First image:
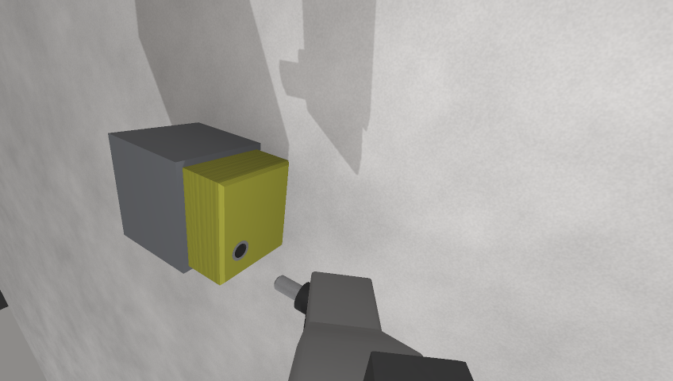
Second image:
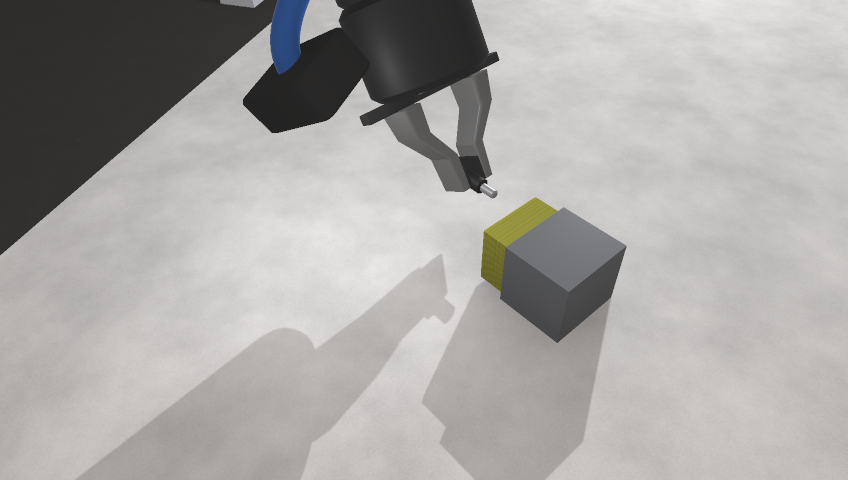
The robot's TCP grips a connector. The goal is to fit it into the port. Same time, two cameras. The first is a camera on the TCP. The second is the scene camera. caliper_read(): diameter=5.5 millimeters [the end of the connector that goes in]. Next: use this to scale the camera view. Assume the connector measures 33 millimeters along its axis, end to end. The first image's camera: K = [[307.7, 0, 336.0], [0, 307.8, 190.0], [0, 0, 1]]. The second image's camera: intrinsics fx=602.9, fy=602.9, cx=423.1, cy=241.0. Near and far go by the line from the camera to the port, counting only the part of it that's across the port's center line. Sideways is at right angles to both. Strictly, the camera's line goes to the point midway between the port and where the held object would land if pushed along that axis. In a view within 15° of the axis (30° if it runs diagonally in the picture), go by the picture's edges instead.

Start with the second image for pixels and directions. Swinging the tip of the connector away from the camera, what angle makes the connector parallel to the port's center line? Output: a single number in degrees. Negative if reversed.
0.0
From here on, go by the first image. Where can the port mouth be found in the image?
[240, 250]
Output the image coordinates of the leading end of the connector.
[277, 281]
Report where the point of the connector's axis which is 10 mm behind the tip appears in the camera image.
[300, 294]
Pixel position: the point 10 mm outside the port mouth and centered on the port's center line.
[259, 261]
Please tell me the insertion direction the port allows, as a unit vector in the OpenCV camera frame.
[-0.86, -0.31, 0.41]
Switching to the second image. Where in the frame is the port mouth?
[518, 216]
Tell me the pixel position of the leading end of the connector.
[495, 195]
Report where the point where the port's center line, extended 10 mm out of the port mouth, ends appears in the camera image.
[506, 208]
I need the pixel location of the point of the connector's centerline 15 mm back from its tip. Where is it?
[477, 183]
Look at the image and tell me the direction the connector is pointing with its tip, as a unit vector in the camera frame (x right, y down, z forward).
[0.66, 0.51, -0.55]
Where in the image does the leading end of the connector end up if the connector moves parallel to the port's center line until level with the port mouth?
[521, 212]
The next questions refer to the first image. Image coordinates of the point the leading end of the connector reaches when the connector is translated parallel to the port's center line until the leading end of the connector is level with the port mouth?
[235, 257]
